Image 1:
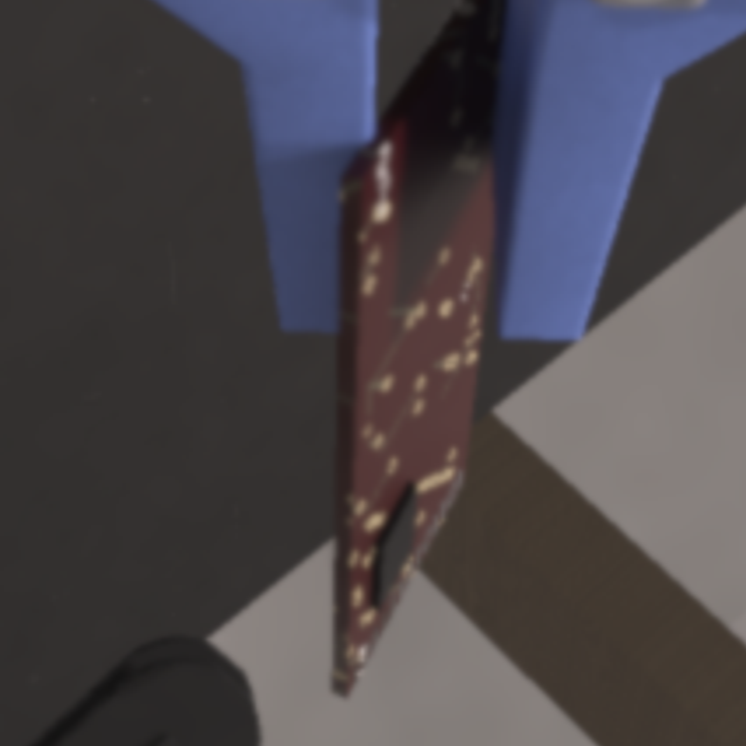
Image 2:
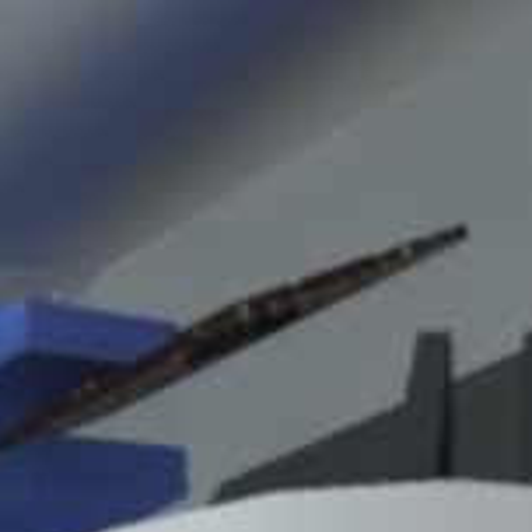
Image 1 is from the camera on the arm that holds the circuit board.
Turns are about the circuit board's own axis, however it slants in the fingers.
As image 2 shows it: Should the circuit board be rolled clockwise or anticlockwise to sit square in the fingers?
clockwise
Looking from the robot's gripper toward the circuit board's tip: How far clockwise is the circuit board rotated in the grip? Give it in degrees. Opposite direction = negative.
24
